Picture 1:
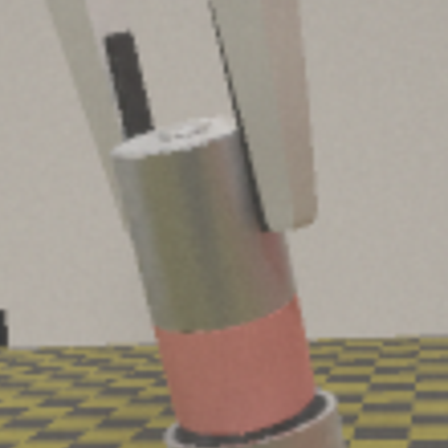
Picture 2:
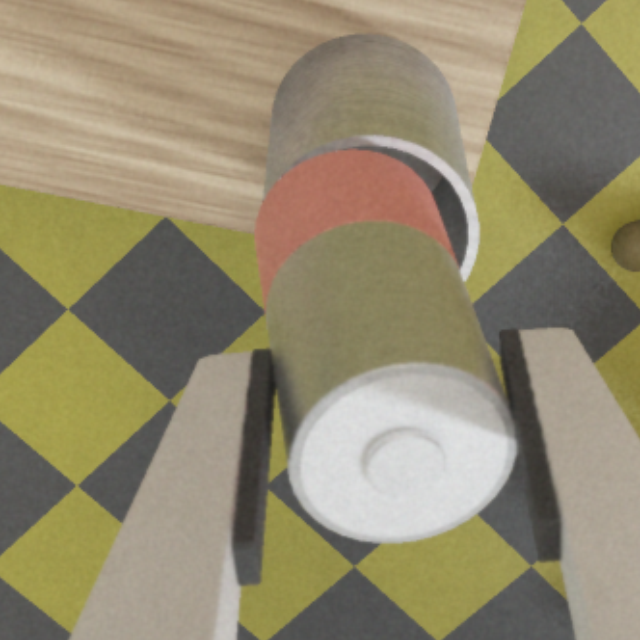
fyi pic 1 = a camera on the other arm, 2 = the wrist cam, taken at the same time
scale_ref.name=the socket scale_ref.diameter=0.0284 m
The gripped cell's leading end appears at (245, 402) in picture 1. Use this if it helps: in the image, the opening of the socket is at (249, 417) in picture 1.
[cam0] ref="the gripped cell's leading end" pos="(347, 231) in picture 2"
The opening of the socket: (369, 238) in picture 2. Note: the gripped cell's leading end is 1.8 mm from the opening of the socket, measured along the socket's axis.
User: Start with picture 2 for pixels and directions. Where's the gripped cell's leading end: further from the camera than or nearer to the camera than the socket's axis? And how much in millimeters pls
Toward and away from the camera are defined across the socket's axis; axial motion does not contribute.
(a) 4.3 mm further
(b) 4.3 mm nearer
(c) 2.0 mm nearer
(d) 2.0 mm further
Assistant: c
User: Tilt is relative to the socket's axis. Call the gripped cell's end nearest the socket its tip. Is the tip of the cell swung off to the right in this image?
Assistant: No.
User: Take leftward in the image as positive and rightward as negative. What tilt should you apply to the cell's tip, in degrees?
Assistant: -7°
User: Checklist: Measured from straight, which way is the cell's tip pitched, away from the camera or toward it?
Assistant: The tip is pitched 4° toward the camera.
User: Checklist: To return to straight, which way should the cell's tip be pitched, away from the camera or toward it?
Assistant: The tip should be pitched 4° away from the camera.
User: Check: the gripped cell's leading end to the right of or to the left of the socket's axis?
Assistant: Left
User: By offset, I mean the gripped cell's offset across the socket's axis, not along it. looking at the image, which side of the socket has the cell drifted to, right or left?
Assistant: left
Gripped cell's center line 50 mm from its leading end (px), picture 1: (185, 133)
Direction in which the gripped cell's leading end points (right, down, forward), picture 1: [0.23, 0.91, 0.36]
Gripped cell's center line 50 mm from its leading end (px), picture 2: (404, 459)
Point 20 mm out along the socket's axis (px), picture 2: (372, 308)
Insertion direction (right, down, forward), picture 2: [-0.04, -0.54, 0.84]
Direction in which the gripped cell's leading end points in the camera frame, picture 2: [-0.16, -0.59, 0.79]
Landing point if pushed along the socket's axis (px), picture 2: (346, 226)
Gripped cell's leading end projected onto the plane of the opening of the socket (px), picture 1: (247, 411)
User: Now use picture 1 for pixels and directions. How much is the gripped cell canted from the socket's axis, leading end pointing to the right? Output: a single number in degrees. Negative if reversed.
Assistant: -1
